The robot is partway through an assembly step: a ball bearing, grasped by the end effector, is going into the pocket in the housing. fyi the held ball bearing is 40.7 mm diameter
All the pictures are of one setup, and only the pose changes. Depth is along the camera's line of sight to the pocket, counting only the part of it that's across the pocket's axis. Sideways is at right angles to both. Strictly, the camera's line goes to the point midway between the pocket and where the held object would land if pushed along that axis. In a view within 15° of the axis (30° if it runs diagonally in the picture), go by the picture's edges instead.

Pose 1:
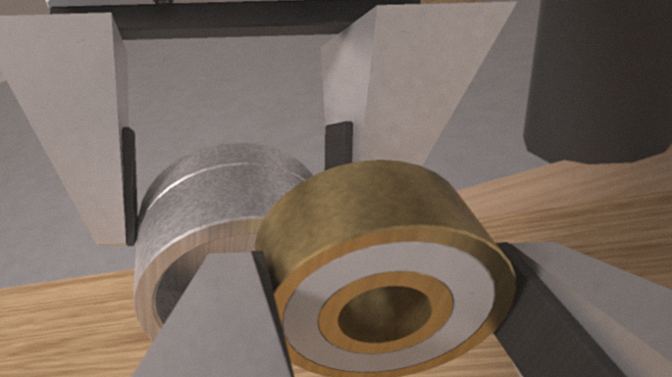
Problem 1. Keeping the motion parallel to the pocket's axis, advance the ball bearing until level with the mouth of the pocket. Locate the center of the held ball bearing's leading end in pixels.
(353, 240)

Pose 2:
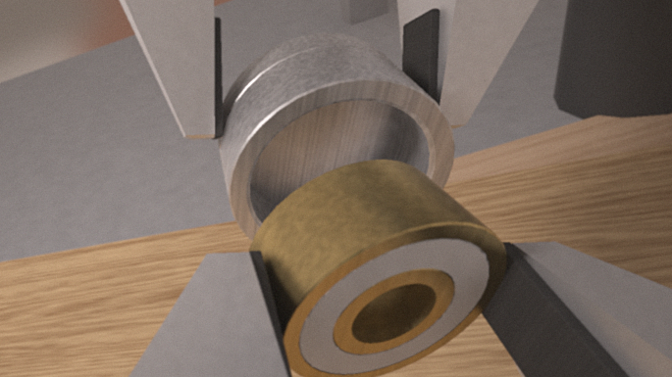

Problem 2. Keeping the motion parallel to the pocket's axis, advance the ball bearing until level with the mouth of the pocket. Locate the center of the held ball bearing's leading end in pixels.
(315, 188)

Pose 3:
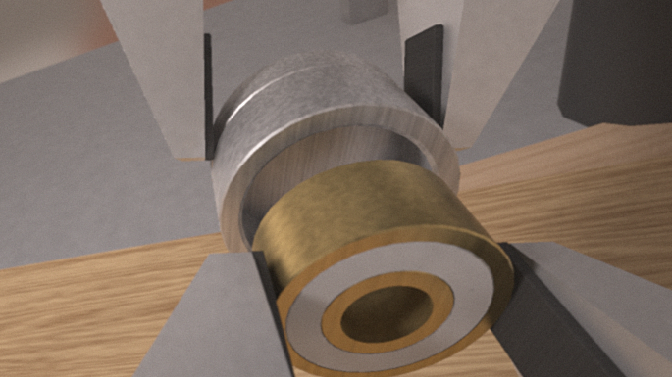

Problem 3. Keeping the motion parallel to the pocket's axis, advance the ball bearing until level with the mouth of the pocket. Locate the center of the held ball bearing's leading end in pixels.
(336, 212)

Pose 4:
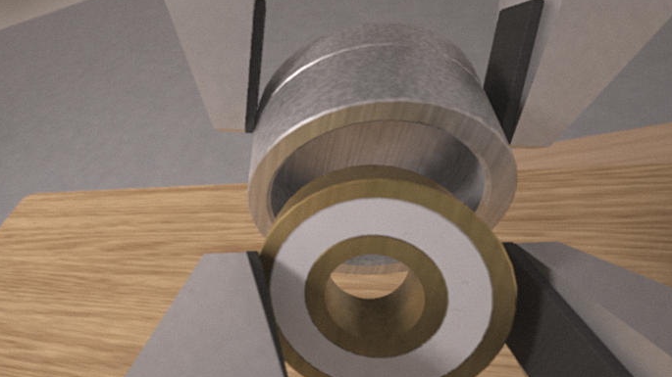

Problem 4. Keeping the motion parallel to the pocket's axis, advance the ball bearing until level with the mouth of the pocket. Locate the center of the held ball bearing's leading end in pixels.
(362, 221)

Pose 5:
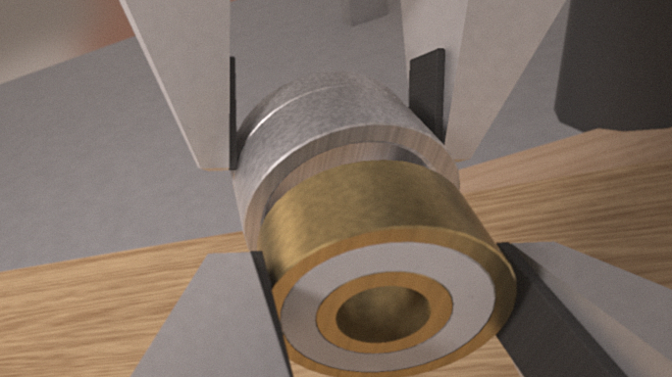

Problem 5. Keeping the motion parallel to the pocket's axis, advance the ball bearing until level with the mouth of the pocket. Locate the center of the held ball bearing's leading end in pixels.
(331, 190)
